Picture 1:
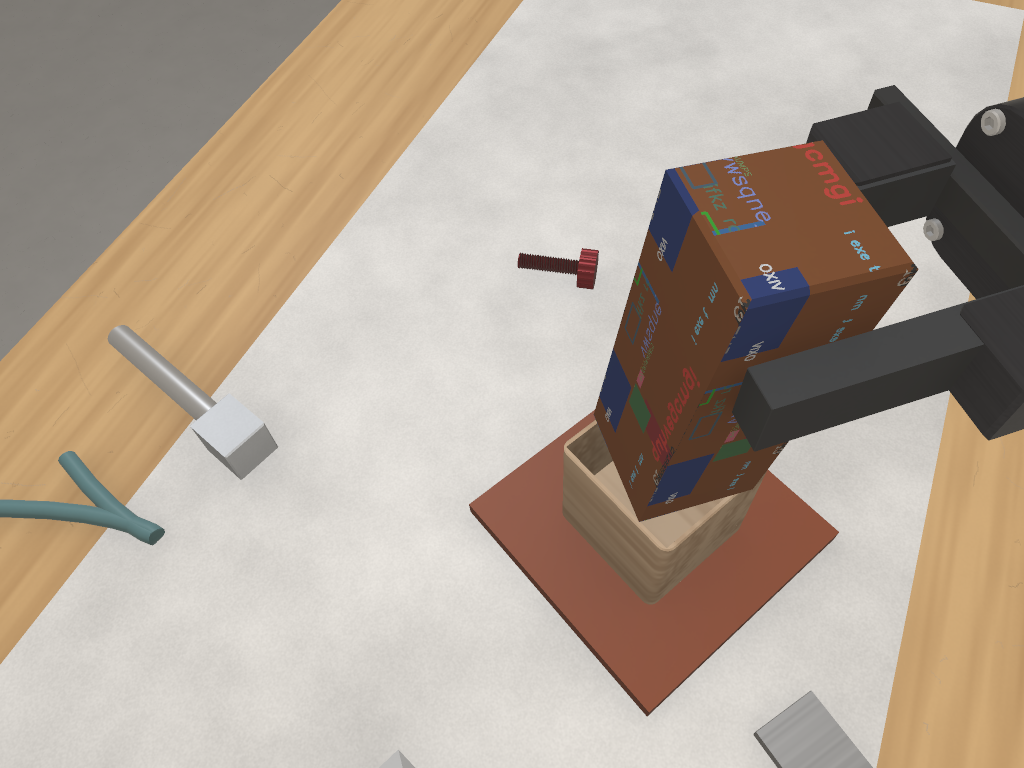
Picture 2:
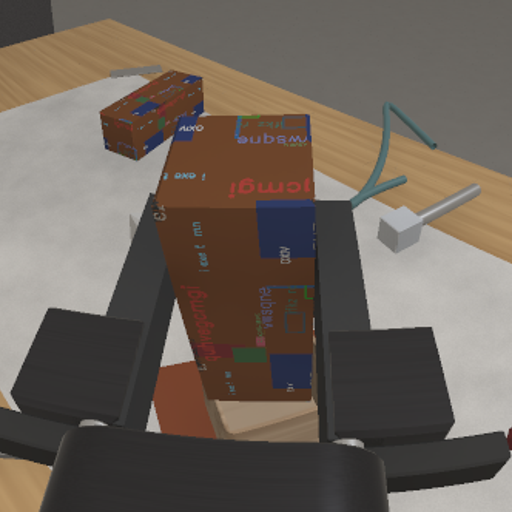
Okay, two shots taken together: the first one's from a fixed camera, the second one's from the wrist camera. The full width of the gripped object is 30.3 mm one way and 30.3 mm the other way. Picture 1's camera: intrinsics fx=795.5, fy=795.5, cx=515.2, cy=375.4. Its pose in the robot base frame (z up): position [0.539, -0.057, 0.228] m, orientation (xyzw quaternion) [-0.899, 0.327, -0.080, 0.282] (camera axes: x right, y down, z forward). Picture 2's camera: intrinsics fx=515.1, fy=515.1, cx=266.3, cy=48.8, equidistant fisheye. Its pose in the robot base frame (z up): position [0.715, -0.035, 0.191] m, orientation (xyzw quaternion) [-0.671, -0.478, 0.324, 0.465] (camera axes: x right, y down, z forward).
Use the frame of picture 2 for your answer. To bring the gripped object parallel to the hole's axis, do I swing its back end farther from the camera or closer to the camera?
Farther
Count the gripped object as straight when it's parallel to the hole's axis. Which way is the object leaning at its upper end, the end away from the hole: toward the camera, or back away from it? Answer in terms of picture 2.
Toward the camera
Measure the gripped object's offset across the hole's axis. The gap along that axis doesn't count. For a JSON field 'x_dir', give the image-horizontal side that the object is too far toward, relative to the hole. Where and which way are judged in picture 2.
left
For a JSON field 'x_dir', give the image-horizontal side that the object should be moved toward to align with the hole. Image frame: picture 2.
right
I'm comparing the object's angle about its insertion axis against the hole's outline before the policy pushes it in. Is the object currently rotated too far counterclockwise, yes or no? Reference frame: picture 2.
No.
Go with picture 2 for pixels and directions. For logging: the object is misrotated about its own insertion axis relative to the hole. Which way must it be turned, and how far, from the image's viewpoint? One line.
counterclockwise 21 degrees
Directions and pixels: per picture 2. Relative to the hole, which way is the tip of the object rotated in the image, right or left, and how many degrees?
Right, 3 degrees
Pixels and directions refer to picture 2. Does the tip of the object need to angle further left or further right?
Further left
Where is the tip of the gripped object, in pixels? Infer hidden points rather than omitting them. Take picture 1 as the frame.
(670, 452)
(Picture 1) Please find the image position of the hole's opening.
(665, 453)
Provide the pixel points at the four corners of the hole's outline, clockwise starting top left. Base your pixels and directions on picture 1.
(566, 446), (665, 371), (768, 460), (666, 548)
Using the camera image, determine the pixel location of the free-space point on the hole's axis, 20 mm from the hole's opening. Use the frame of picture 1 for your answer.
(675, 413)
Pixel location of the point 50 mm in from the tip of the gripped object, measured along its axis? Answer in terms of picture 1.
(727, 338)
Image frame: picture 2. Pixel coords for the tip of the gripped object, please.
(261, 361)
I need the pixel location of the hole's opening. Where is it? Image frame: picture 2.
(268, 370)
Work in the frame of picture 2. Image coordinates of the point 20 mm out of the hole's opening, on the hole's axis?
(269, 334)
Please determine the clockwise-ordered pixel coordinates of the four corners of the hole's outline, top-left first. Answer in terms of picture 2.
(199, 341), (299, 317), (344, 396), (230, 430)
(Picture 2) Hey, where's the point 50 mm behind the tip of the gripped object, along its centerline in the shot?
(249, 263)
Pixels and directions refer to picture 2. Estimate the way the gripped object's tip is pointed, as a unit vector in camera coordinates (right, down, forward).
[0.05, 0.90, 0.44]
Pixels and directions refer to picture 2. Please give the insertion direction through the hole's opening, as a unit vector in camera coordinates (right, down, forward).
[-0.01, 0.93, 0.36]
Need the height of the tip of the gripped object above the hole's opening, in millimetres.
4.6 mm
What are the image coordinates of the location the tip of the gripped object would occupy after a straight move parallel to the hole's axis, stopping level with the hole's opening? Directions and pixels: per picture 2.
(261, 369)
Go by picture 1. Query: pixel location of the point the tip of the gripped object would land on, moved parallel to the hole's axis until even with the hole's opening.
(668, 461)
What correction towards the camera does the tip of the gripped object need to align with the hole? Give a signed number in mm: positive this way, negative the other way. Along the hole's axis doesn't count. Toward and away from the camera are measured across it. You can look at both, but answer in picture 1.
-2.0
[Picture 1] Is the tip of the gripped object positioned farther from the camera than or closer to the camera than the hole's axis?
Closer
